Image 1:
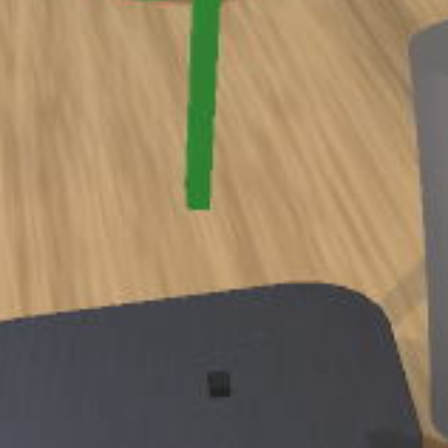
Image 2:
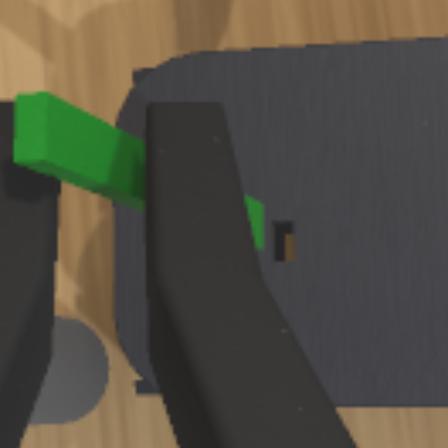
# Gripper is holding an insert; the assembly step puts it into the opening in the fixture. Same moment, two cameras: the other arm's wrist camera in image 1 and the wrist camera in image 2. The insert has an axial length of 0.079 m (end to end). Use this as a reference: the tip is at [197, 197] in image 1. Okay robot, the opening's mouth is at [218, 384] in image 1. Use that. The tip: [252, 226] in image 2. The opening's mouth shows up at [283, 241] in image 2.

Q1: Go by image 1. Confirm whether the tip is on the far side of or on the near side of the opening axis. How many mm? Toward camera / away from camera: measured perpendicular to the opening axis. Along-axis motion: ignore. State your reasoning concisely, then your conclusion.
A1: Tip at [197, 197], opening at [218, 384]
Gap along the axis ≈ 36.9 mm
Pushed straight in, it lands at [225, 377]
Its miss has a component of 5.6 px to the far side
Scale that way ≈ 3.38 px/mm
Offset = 5.6 / 3.38 = 1.7 mm
So: Far side, 1.7 mm
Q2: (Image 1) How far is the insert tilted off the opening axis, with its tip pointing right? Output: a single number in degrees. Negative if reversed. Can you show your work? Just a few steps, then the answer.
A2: Tip at [197, 197]
30 mm back along its center line: [205, 21]
If it were straight, that would be at [169, 20]
The difference has a component of 35.4 px right
At about 6.81 px/mm, that's 35.4 / 6.81 = 5.2 mm
Its back end leans asin(5.2 / 30) = 10° that way, so its tip points left
So: -10
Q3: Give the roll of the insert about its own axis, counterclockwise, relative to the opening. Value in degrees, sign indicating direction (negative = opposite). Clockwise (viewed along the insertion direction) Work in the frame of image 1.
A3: -1
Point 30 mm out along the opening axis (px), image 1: [195, 240]
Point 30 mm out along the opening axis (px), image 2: [265, 221]
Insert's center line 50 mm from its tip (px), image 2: [133, 173]
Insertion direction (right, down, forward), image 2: [0.24, 0.25, 0.94]
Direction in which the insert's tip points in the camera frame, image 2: [0.40, 0.26, 0.88]
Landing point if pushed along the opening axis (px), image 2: [276, 250]
